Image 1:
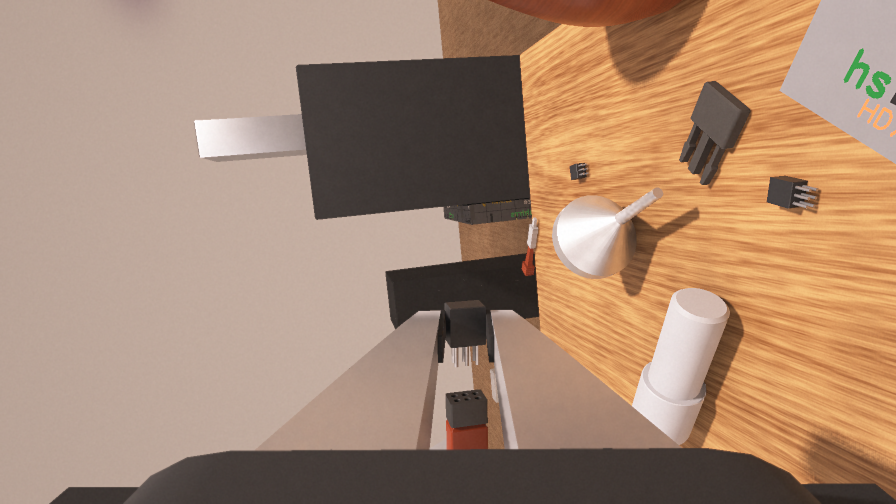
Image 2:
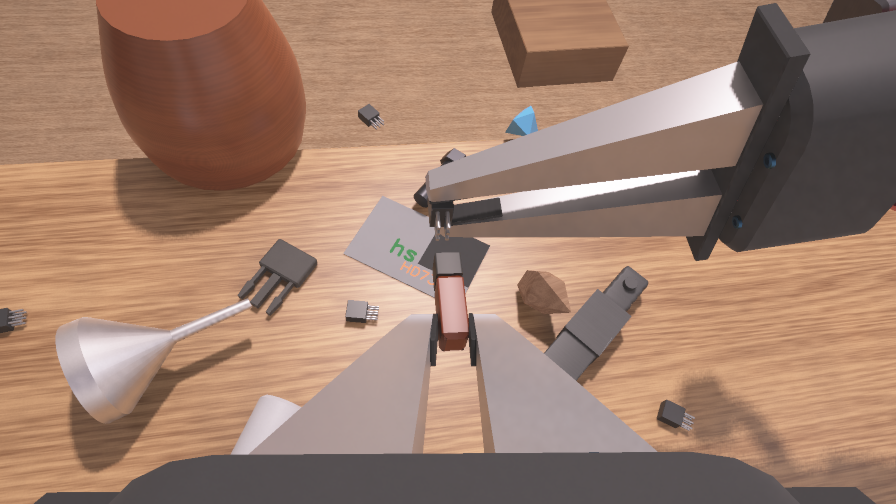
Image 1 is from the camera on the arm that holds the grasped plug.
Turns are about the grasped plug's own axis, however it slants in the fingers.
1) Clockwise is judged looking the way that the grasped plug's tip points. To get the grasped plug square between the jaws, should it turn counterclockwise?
No
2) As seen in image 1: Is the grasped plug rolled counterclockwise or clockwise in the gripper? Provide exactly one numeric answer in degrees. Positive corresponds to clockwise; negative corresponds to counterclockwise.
-14
